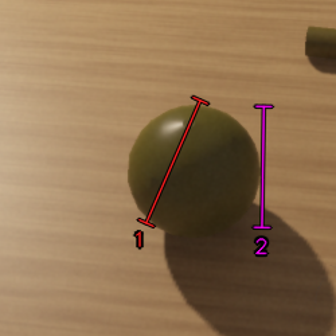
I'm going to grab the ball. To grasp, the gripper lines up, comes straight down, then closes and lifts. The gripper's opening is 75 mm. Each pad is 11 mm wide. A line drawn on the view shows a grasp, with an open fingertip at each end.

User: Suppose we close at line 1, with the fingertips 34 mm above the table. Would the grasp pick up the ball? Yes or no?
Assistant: Yes
